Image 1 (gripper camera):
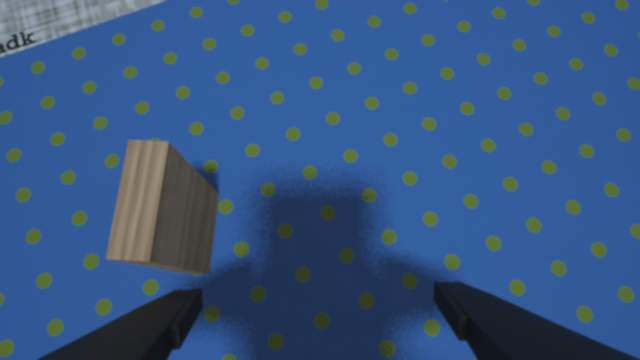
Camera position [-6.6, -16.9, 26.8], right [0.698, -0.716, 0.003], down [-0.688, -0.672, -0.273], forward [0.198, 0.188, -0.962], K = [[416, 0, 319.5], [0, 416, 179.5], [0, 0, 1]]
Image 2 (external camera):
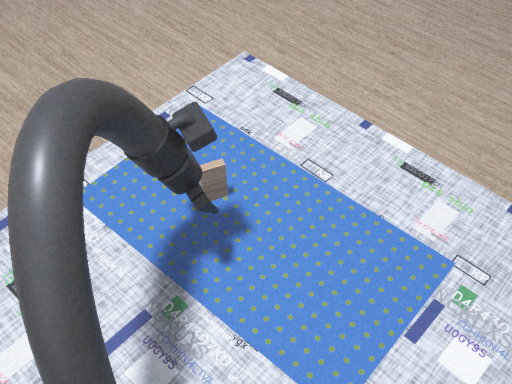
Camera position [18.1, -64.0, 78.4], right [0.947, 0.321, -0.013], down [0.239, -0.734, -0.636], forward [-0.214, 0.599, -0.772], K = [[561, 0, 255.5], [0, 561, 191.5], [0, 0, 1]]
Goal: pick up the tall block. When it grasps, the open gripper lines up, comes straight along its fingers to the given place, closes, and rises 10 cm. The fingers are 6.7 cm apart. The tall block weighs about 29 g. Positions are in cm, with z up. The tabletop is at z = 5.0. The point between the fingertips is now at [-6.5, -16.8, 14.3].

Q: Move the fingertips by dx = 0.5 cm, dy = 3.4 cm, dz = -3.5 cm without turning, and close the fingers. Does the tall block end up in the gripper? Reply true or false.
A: false

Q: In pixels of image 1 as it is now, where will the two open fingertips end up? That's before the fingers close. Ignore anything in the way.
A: [178, 223] and [350, 219]

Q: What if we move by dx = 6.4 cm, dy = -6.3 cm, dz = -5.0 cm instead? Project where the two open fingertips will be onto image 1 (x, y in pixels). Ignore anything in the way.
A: [457, 293] and [620, 288]

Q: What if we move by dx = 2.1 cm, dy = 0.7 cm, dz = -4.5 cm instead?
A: [258, 246] and [422, 242]

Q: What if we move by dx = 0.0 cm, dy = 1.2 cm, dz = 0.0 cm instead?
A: [175, 268] and [402, 261]

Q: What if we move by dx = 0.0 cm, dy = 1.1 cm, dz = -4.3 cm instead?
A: [212, 277] and [382, 272]

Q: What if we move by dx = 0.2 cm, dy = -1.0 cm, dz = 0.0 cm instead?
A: [231, 318] and [464, 311]

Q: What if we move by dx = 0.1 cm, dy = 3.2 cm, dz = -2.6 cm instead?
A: [165, 233] and [349, 228]

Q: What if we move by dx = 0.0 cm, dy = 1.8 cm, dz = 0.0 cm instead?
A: [162, 253] and [386, 246]

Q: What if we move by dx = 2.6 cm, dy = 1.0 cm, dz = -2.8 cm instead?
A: [258, 225] and [437, 221]
